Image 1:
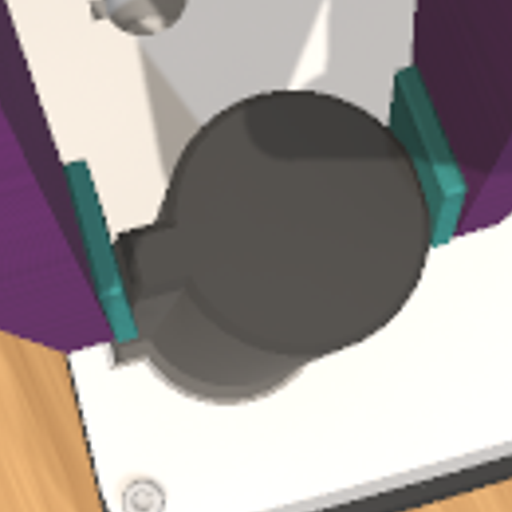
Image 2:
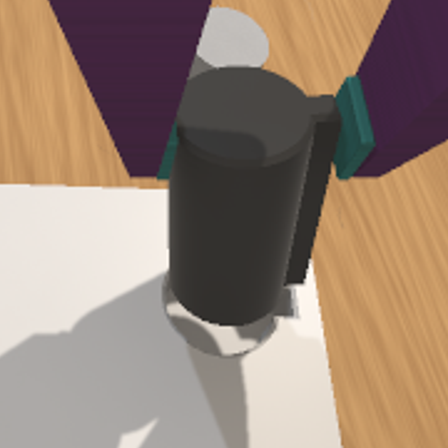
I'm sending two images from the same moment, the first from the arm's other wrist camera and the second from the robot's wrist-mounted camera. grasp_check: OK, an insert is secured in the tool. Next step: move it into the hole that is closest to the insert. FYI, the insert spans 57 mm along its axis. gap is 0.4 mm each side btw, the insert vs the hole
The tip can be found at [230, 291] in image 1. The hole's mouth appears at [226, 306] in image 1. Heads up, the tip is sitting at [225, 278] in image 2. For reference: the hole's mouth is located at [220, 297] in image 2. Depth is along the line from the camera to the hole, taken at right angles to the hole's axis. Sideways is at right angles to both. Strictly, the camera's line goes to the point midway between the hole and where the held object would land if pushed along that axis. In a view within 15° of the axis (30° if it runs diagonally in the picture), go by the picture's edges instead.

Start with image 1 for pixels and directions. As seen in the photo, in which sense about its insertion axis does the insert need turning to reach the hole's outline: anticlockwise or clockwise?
clockwise

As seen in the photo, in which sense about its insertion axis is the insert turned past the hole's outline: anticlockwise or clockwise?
anticlockwise

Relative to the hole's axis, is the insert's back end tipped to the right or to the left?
right

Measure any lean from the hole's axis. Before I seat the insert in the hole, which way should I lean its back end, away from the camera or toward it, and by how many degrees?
Away from the camera, by 9 degrees.

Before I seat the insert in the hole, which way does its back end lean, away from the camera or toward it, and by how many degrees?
Toward the camera, by 9 degrees.
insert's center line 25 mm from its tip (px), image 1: [255, 265]
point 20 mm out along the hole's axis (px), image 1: [222, 268]
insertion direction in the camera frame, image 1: [-0.03, 0.34, 0.94]
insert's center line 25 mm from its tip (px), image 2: [230, 214]
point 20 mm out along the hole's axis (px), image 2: [235, 266]
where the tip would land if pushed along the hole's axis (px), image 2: [217, 294]
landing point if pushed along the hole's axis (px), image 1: [232, 311]

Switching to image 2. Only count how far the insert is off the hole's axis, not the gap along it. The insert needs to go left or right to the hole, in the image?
Right

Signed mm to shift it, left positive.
-1.0 mm
